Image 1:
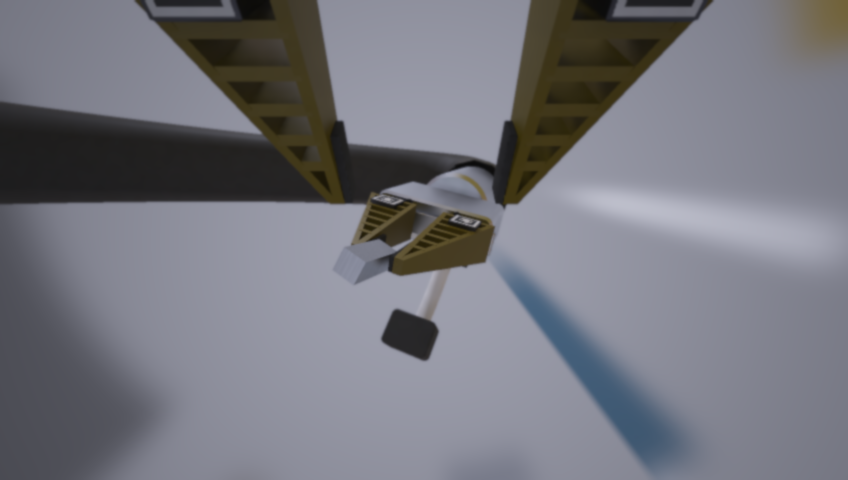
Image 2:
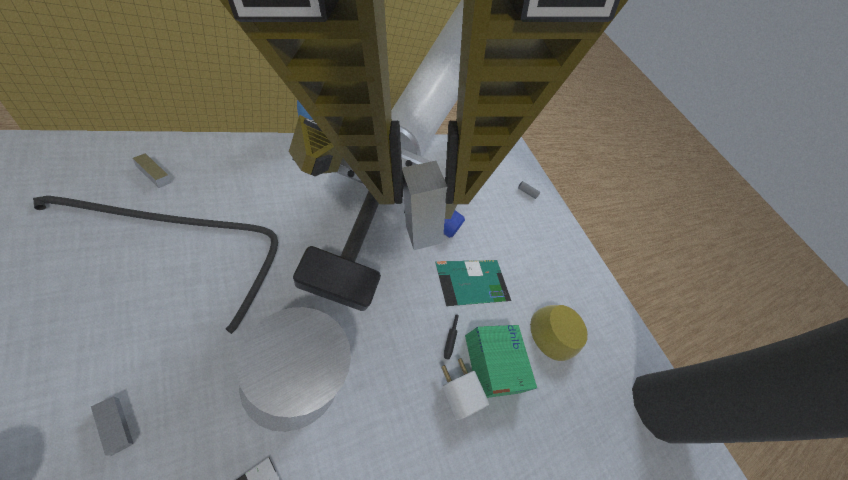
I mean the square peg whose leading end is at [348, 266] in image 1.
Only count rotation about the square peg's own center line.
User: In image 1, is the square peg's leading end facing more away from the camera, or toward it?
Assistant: Toward

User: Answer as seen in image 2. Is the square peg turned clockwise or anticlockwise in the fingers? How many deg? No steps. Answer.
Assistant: Anticlockwise, 16.2 degrees
